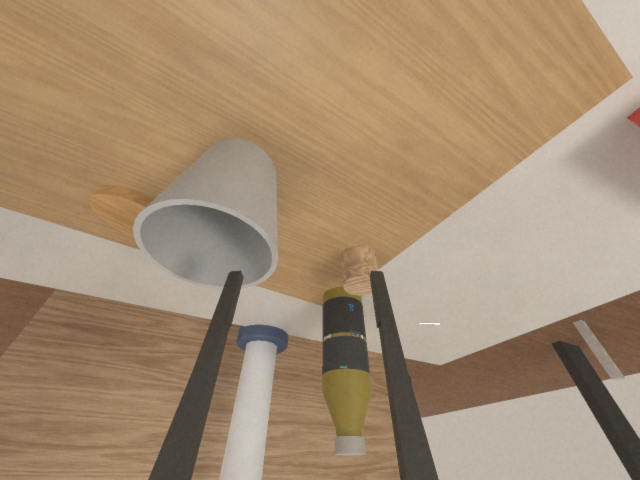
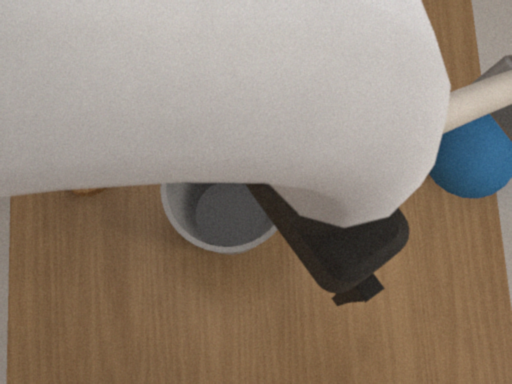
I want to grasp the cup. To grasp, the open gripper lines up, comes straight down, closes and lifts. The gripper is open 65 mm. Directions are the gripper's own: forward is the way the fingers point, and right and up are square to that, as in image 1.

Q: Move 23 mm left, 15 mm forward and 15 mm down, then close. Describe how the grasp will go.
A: The fingers miss it, and close on air.

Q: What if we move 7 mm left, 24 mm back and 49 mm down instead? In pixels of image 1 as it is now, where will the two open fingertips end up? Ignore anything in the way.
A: (240, 355) and (352, 356)
